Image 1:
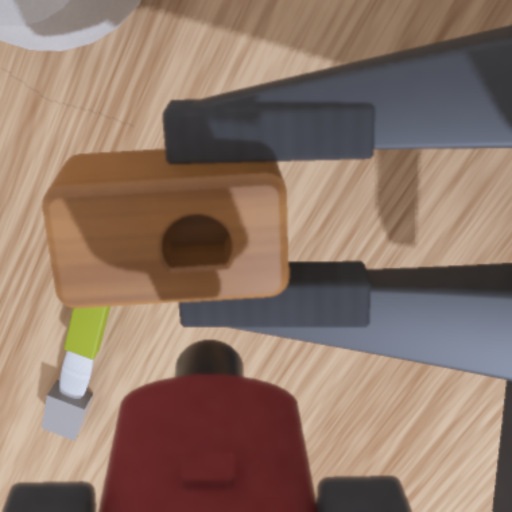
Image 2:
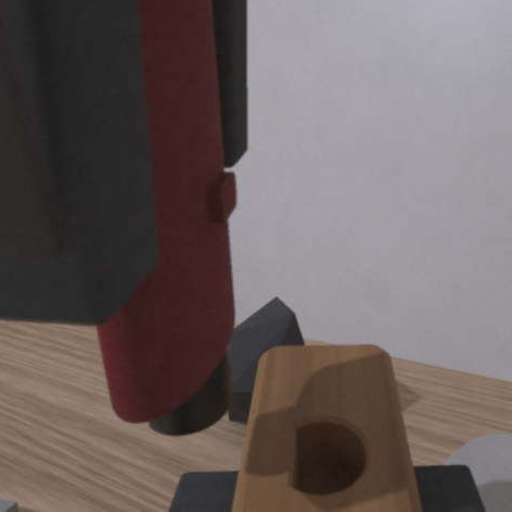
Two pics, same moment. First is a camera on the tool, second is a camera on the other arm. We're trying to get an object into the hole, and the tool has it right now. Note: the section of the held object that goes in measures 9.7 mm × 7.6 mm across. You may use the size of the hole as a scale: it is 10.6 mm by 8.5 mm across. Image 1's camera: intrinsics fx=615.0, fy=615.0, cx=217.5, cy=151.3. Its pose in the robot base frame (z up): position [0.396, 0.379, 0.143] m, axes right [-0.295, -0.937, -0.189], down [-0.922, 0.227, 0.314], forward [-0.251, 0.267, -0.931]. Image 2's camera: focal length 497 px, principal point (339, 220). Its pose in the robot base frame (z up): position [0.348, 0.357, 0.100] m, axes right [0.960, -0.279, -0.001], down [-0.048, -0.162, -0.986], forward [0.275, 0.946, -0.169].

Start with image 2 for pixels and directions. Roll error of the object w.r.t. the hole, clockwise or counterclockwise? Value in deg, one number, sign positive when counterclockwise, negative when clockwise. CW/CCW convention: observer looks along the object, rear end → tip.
-3

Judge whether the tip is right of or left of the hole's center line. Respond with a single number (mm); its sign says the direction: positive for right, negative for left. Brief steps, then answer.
Tip at (188, 404), hole at (321, 452)
Gap along the axis ≈ 8.4 mm
Pushed straight in, it lands at (196, 461)
Its miss has a component of 125.9 px left
Scale that way ≈ 8.74 px/mm
Offset = 125.9 / 8.74 = 14.4 mm
Answer: -14.4

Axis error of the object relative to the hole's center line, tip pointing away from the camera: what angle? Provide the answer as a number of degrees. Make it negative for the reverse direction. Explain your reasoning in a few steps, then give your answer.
Tip at (188, 404)
30 mm back along its center line: (154, 130)
If it were straight, that would be at (149, 131)
The difference has a component of 1.4 px farther from the camera
At about 2.82 px/mm, that's 1.4 / 2.82 = 0.5 mm
Its rear end leans asin(0.5 / 30) = 1° that way, so its tip points closer to the camera
Answer: -1

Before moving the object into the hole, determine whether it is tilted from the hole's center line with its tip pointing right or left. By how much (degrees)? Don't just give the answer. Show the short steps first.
Tip at (188, 404)
30 mm back along its center line: (154, 130)
If it were straight, that would be at (149, 131)
The difference has a component of 4.0 px right
At about 12.06 px/mm, that's 4.0 / 12.06 = 0.3 mm
Its rear end leans asin(0.3 / 30) = 1° that way, so its tip points left
Answer: 1 degree left
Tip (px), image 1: (209, 367)
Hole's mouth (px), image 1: (196, 248)
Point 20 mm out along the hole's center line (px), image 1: (195, 327)
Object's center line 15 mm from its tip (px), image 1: (208, 447)
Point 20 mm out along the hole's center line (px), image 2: (319, 306)
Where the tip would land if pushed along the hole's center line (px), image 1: (208, 332)

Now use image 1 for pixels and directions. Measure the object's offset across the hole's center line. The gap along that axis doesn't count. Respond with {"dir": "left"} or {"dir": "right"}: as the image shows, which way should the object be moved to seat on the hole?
{"dir": "left"}

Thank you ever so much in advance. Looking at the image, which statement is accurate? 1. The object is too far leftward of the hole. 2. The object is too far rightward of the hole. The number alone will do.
2

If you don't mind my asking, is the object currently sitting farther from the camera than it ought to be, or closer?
farther

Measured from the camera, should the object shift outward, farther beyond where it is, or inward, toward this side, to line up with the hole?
Inward
